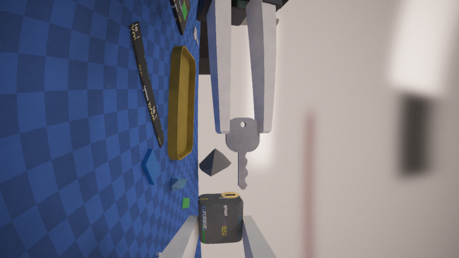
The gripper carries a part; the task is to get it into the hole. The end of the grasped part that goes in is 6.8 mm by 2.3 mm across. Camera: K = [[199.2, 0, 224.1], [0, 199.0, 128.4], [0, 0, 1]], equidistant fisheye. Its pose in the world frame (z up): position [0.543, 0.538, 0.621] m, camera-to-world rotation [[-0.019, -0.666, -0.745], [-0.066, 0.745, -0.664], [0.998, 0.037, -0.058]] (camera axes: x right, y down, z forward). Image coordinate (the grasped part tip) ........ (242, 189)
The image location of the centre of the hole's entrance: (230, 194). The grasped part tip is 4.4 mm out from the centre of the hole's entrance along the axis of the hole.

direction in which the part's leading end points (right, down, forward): [0.01, 1.00, -0.02]

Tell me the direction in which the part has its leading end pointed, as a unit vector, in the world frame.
[-0.65, 0.76, 0.04]

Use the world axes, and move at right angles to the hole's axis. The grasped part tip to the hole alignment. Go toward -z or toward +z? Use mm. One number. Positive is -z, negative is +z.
+9
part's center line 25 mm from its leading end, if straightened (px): (243, 154)

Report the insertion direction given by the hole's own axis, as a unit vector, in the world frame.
[-0.69, 0.72, 0.03]

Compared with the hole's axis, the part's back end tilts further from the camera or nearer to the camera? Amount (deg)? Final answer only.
3° further
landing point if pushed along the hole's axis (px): (242, 194)

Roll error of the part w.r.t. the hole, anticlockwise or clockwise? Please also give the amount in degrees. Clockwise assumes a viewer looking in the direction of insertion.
Hard to tell from this view: somewhere between 36° clockwise and 13° anticlockwise. A closer look or another angle would help.

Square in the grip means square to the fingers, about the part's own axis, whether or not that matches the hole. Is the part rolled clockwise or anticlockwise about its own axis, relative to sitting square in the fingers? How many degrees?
Unclear from this view: probably between 12° clockwise and 36° anticlockwise. I'd look again from closer, or from another side.
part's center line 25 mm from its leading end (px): (242, 154)

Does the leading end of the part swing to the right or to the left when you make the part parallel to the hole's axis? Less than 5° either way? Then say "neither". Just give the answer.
neither

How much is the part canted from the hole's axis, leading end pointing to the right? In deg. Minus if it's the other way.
+1

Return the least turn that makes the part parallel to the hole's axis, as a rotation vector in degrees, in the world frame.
[-1, -1, 3]
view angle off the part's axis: 74°

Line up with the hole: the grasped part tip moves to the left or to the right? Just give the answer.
left

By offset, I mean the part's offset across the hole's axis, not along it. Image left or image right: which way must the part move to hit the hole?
Image left
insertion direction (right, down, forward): [0.00, 1.00, 0.03]
